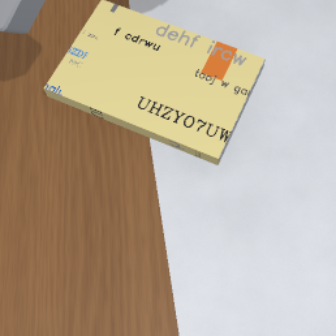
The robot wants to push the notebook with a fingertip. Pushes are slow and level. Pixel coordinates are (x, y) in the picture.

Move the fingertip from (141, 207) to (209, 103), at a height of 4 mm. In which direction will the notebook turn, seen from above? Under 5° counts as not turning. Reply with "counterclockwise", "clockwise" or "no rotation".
counterclockwise
